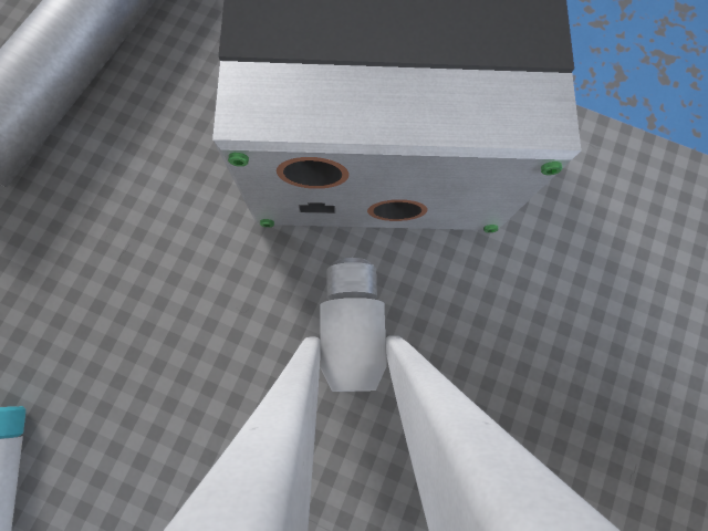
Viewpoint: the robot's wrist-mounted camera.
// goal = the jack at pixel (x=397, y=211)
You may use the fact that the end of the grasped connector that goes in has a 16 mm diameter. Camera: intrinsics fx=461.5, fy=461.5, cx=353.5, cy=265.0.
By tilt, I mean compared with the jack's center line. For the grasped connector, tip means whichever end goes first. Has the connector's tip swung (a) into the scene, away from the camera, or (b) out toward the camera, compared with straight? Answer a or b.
a

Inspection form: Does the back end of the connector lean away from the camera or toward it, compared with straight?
The back end leans 2.5° toward the camera.

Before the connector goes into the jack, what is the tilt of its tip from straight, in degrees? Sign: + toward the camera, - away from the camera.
-2.5°

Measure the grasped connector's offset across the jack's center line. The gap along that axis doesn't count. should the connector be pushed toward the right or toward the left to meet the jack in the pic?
toward the right

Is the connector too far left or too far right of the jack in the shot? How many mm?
Left, 15.2 mm

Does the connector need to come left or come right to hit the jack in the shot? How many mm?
Right, 15.2 mm

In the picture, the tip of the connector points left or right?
left

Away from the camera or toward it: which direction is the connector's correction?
Away from the camera.

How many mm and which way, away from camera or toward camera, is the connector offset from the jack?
3.6 mm toward the camera.
